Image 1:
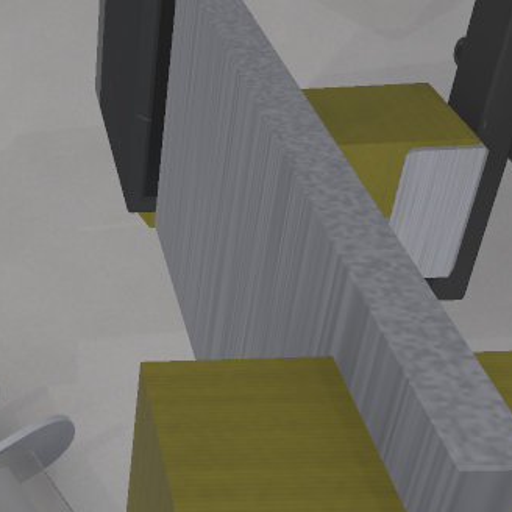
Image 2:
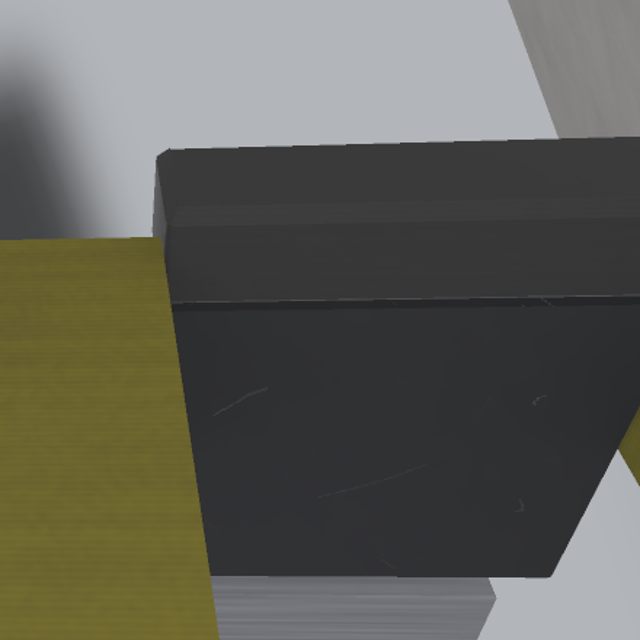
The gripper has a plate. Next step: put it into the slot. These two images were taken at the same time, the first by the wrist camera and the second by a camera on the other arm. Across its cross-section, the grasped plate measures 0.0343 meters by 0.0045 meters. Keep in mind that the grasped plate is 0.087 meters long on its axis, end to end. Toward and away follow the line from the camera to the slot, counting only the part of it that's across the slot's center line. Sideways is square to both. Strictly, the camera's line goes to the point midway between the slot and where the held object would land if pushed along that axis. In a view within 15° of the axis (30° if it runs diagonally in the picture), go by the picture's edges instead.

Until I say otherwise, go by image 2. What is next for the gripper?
It's lined up and straight, so guide it straight in.
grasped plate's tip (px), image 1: x=183, y=103
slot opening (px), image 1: x=175, y=79
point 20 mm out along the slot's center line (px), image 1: x=203, y=145
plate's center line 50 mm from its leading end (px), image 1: x=279, y=330
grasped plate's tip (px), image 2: x=325, y=577
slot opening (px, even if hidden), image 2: x=334, y=537
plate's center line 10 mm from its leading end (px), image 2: x=311, y=628
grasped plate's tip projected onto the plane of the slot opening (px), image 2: x=336, y=536
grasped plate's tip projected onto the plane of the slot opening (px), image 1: x=174, y=81
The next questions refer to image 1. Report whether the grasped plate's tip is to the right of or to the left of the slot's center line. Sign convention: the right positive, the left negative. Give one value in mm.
-0.2
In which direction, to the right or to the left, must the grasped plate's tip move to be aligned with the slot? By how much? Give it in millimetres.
right, 0.2 mm
